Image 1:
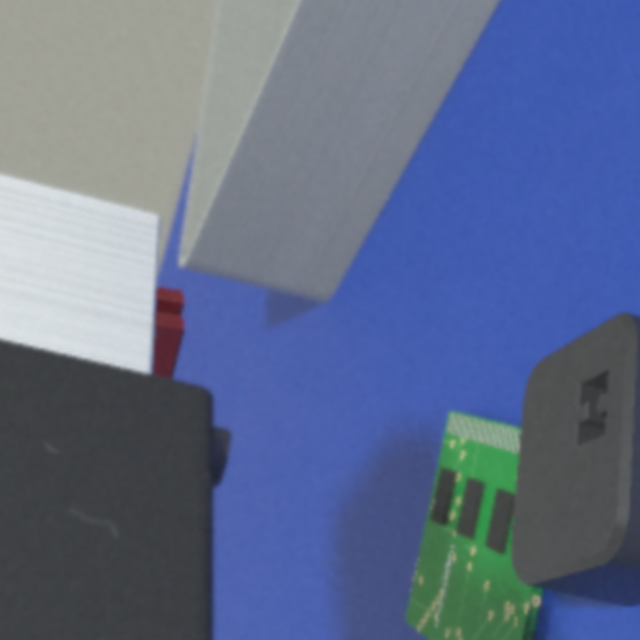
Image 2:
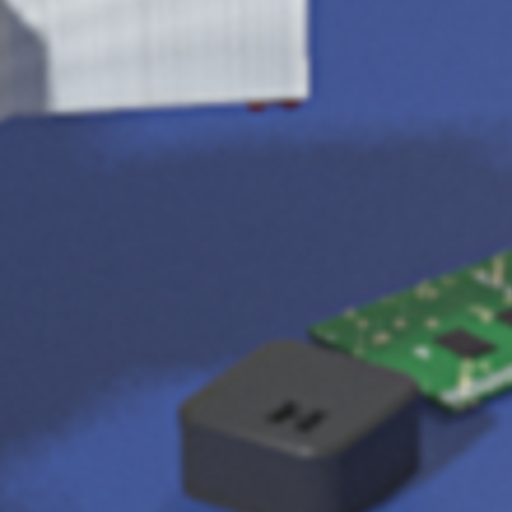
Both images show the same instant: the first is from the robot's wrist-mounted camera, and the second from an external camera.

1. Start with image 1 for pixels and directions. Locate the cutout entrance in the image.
(590, 406)

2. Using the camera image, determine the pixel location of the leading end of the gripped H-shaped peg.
(178, 337)

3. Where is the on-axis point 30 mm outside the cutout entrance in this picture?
(361, 350)

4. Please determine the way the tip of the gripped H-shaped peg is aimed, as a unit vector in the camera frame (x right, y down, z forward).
[0.97, 0.18, 0.18]

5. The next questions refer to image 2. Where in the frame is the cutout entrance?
(299, 414)

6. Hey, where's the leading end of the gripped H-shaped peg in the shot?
(272, 102)

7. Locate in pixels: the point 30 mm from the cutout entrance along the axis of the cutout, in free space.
(295, 240)

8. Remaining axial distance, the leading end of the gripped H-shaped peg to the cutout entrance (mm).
51.8 mm

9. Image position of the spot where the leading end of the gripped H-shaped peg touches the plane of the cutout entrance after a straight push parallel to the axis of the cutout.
(279, 408)

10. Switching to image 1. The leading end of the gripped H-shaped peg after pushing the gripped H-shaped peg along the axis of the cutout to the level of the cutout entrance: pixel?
(588, 435)

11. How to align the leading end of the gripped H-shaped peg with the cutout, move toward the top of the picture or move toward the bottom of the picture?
Up

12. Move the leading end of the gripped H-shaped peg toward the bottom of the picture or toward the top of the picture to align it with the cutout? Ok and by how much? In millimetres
3.4 mm up

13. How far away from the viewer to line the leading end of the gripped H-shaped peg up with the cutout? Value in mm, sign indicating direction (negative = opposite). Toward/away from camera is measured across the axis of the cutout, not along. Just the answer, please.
1.1

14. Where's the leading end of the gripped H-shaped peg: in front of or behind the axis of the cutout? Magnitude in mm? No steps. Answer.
1.1 mm in front

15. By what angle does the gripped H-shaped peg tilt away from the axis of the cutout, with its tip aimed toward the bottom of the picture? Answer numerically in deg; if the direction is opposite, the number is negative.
-5

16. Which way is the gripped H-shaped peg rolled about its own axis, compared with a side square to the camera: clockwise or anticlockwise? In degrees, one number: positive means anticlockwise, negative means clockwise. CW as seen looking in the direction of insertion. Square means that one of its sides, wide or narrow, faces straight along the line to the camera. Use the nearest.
-35

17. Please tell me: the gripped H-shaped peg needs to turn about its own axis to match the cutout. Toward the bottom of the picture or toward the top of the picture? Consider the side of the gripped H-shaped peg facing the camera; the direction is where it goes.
Down
